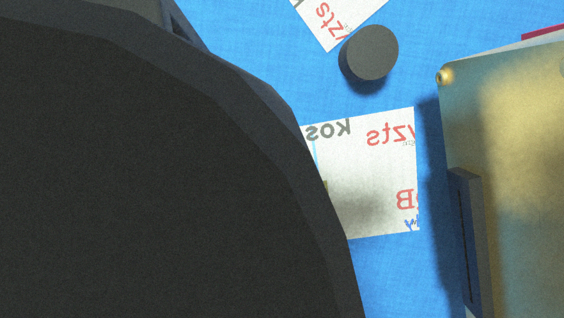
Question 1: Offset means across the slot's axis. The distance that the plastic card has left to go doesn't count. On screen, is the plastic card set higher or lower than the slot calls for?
higher
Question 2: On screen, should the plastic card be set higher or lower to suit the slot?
lower
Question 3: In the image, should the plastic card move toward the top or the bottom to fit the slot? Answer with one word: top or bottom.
bottom
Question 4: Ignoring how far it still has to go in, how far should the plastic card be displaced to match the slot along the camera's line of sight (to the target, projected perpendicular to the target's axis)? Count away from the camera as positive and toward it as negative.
+10.7 mm
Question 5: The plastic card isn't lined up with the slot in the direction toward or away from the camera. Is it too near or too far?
Too near
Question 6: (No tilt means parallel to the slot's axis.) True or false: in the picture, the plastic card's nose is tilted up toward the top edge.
False
